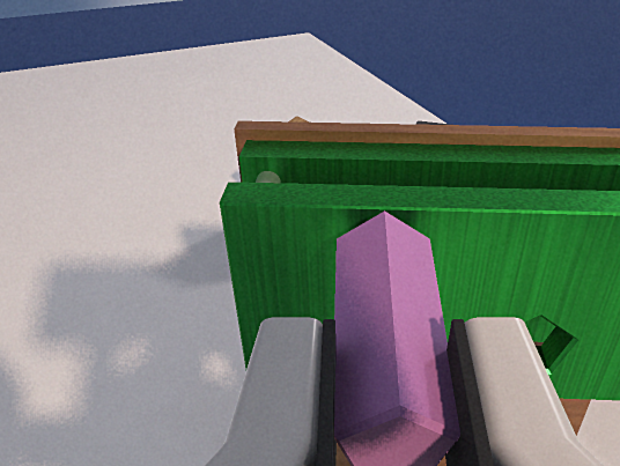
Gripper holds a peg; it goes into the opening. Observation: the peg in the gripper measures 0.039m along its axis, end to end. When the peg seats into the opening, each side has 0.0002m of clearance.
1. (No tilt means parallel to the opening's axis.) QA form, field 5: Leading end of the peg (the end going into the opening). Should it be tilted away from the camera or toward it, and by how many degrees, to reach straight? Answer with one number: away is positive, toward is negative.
4°
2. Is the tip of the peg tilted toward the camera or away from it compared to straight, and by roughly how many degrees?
Toward the camera, 4°
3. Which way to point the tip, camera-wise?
Away from the camera.
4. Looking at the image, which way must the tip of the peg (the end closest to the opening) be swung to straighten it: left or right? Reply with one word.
right
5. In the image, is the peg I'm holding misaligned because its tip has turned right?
No
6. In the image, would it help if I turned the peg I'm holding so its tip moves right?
Yes
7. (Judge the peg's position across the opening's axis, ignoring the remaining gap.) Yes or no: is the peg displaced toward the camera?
Yes
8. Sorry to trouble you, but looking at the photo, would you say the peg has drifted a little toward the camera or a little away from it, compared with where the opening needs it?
toward
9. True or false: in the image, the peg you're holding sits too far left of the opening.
True
